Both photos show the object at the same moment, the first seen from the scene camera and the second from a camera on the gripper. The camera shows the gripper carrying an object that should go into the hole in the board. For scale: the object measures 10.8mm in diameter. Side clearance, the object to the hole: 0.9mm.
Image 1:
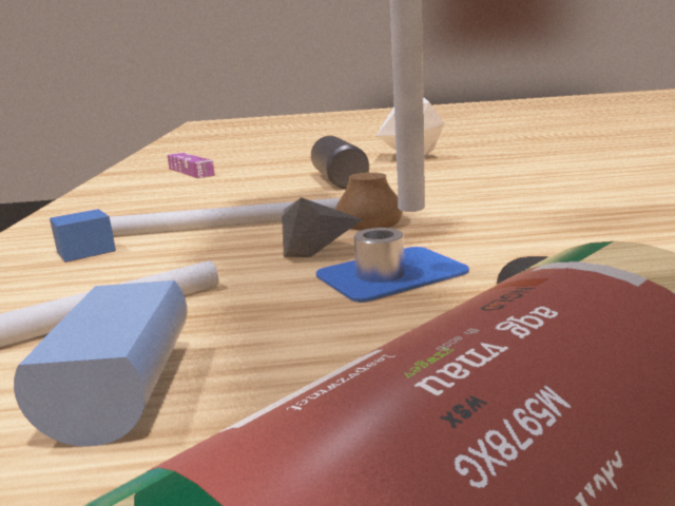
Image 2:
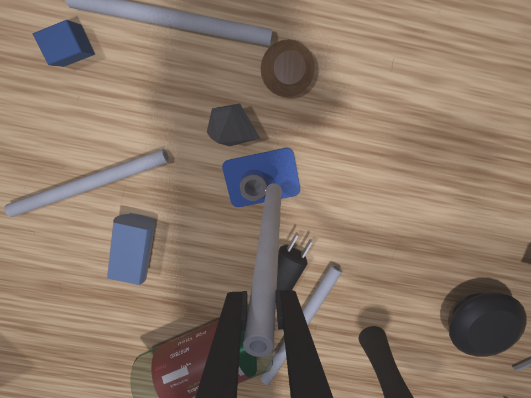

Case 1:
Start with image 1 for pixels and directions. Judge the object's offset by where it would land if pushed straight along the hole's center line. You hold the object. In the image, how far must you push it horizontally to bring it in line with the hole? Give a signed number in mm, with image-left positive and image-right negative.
+13.5 mm
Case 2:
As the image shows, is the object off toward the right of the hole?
Yes
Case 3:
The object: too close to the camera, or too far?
Too far
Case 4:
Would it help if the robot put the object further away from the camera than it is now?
No
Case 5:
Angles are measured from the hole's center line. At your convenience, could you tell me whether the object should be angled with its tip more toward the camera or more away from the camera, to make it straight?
Toward
